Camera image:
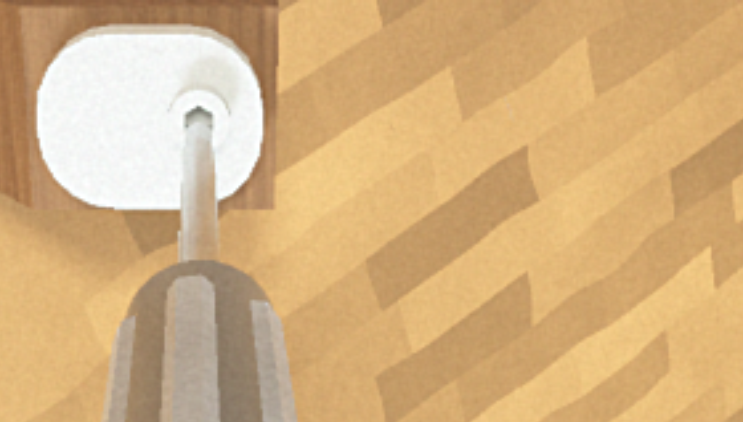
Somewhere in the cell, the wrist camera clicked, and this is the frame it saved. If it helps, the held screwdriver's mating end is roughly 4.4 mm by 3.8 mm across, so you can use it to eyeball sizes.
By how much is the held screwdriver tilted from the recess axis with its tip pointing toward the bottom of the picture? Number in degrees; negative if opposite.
0
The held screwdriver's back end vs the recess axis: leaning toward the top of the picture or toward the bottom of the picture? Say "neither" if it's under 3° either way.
neither
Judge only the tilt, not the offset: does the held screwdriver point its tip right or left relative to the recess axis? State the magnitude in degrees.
0°
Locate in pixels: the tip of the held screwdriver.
(197, 137)
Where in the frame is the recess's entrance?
(198, 122)
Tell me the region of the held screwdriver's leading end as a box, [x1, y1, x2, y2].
[184, 121, 211, 152]
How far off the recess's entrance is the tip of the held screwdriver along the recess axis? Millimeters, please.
Hard to tell when looking along the axis: about 3 to 26 mm. A look from the side would settle it.
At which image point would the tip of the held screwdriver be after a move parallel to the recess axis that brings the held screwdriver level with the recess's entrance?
(198, 123)
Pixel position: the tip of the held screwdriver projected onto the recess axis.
(198, 136)
